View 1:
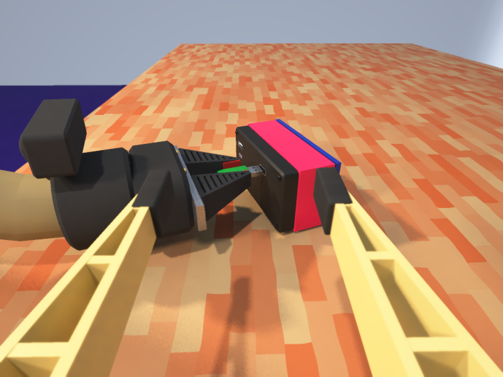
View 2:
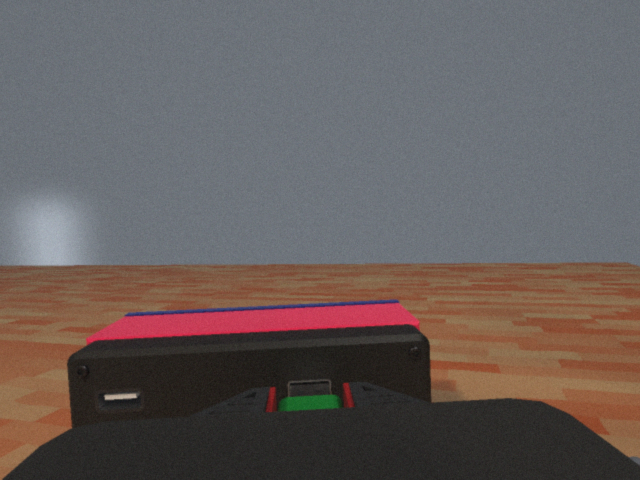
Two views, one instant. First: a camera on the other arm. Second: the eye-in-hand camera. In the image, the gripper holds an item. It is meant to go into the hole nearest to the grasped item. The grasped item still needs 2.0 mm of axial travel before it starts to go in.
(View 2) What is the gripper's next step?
It's lined up and straight, so guide it straight in.

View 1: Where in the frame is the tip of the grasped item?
[260, 170]

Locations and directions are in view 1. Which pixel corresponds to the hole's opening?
[262, 170]

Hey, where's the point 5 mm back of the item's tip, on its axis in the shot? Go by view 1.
[255, 171]

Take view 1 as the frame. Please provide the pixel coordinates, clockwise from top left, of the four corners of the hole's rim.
[259, 164], [265, 170], [265, 175], [259, 169]

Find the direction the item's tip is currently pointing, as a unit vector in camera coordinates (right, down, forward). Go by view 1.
[0.93, -0.19, 0.31]

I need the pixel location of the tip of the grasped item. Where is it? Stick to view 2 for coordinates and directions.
[309, 391]

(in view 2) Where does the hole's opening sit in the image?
[309, 389]

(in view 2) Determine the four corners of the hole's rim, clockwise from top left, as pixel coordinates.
[289, 382], [329, 380], [329, 396], [289, 398]

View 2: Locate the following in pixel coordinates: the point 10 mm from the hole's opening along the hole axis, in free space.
[310, 403]

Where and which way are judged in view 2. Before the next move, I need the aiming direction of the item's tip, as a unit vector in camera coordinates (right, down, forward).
[-0.04, -0.05, 1.00]

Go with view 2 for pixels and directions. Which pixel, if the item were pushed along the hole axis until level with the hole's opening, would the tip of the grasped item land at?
[309, 388]

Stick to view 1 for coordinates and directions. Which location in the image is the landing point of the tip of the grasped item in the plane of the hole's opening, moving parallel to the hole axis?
[262, 169]

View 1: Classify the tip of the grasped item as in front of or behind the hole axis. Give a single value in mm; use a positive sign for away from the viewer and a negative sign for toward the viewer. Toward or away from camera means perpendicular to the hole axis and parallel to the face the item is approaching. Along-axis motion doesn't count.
-0.1

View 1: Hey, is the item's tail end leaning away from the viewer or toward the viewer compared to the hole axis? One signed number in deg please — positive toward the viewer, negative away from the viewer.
0
